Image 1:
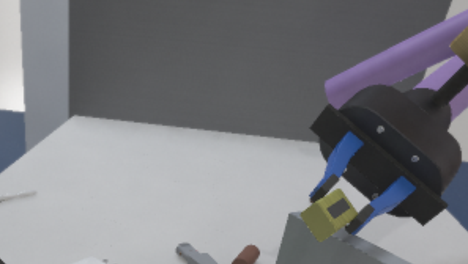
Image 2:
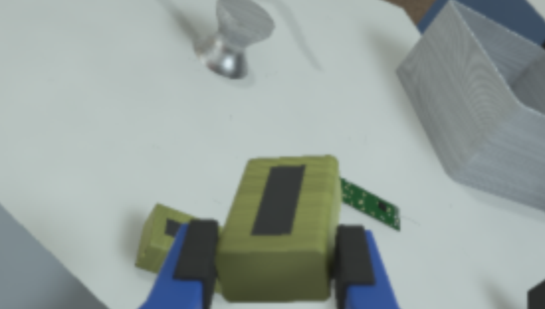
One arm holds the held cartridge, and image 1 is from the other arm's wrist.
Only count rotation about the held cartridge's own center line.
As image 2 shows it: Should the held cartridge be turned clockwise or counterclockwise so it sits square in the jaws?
clockwise

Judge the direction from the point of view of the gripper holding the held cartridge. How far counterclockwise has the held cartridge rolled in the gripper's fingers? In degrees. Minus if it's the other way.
10

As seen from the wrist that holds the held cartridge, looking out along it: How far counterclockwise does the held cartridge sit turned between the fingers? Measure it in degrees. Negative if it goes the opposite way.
10

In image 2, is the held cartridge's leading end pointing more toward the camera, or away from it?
away

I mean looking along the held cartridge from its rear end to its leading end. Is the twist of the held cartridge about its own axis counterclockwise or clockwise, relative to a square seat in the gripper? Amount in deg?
counterclockwise, 10°
